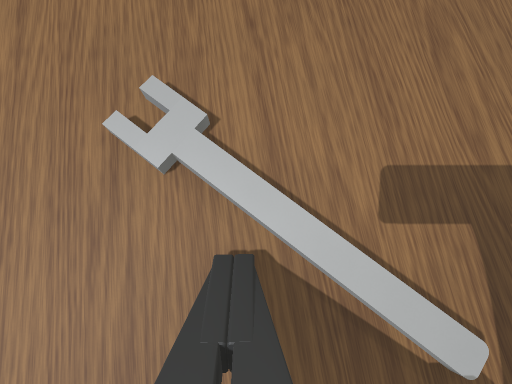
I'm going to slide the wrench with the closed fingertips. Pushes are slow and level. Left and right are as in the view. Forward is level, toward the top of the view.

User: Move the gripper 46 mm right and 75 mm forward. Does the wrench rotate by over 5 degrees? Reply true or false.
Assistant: true

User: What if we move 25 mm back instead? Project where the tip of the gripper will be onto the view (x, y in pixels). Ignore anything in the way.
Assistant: (233, 328)
